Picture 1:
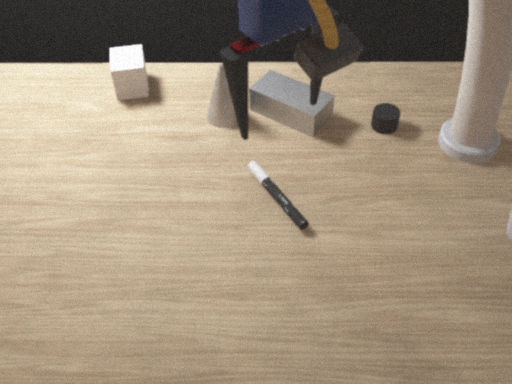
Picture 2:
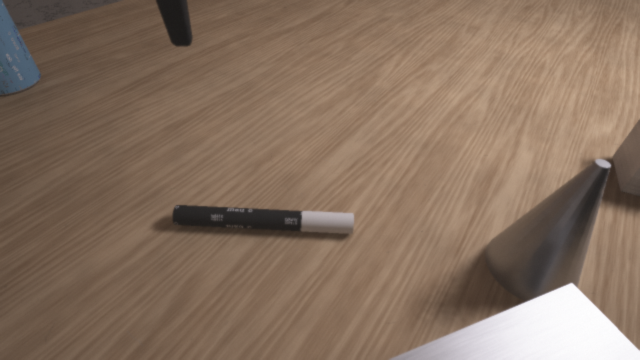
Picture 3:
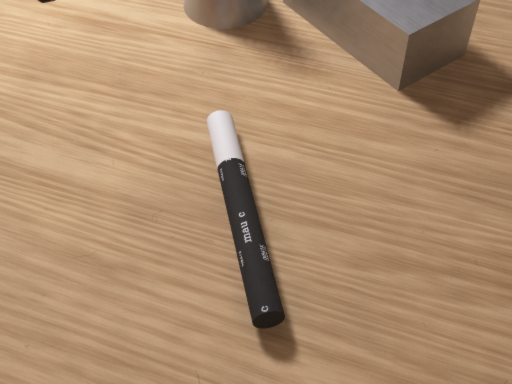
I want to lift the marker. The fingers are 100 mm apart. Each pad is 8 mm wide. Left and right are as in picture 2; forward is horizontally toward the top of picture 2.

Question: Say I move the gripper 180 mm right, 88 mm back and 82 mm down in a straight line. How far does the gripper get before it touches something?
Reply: All the way
